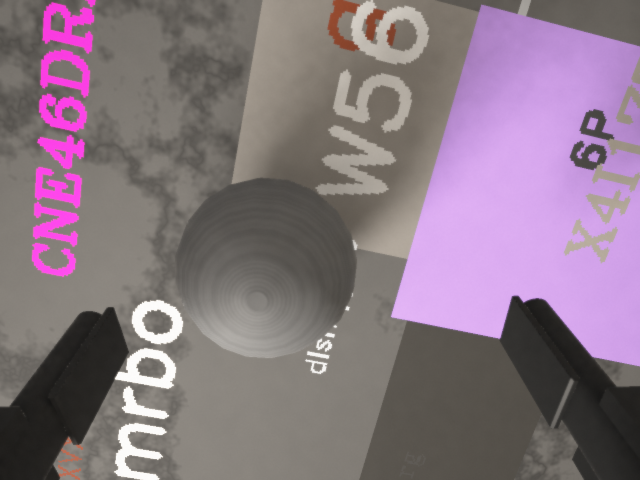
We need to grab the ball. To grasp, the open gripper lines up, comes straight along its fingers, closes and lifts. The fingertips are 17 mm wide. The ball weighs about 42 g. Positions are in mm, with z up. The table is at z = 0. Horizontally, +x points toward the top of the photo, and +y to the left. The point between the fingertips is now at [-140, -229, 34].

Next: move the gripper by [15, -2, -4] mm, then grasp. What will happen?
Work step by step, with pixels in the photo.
Open fingertips: [131, 272] and [511, 262]
Their height above the table: 29 mm
Way in: clear.
The fingers overlap it by 22 mm from their tips.
Width at the pads: 50 mm
Once gripped, the pads press on it about 10° from head-on.
Weight: about 42 g
Center of mass: [268, 266]
The pads can hold that.
Answer: It's held firmly, and lifts cleanly.
